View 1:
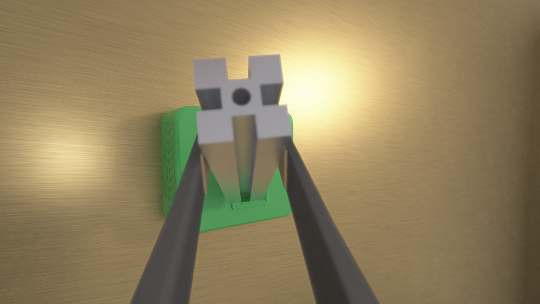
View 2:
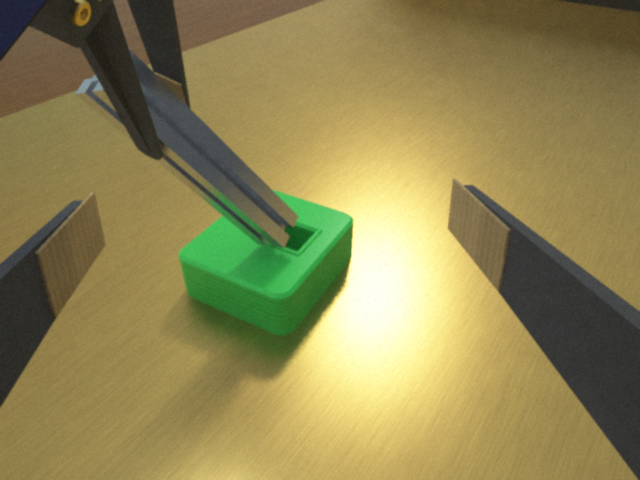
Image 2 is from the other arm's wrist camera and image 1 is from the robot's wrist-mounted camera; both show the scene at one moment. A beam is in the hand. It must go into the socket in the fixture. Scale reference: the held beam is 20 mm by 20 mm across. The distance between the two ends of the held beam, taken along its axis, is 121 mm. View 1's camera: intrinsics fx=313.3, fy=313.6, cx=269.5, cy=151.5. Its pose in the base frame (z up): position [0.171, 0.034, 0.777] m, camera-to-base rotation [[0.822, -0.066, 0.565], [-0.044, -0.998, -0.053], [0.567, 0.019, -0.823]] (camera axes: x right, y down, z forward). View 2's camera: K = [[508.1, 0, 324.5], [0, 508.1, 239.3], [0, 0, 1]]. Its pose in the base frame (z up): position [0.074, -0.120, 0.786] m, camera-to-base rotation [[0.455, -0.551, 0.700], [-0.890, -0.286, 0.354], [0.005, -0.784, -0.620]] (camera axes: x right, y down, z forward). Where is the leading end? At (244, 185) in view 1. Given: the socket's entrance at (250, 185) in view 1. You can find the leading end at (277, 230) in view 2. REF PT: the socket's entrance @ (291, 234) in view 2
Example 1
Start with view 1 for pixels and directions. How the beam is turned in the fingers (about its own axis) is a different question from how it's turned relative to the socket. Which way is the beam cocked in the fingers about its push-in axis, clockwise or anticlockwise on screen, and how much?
anticlockwise, 3°
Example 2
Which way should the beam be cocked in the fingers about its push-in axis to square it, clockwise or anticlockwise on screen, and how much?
clockwise, 3°
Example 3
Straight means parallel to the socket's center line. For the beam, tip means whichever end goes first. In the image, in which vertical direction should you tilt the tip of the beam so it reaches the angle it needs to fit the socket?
Up
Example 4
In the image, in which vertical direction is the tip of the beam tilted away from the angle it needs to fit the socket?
Down
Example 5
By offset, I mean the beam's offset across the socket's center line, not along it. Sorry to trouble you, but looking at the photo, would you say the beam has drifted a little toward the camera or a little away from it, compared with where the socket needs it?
toward
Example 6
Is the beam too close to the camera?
Yes.
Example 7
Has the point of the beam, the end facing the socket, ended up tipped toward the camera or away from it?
Away from it
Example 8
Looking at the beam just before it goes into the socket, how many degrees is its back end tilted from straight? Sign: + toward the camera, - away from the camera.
+33°
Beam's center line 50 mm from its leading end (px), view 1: (243, 166)
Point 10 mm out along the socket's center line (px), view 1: (259, 187)
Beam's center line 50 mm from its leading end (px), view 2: (220, 178)
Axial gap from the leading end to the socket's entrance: 8.4 mm
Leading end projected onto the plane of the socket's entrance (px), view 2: (278, 242)
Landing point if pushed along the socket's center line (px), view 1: (237, 183)
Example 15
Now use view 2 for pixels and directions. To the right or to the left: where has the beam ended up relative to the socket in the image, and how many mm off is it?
To the left, 7.3 mm
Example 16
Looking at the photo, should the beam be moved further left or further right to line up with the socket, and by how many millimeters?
Further right, 7.3 mm
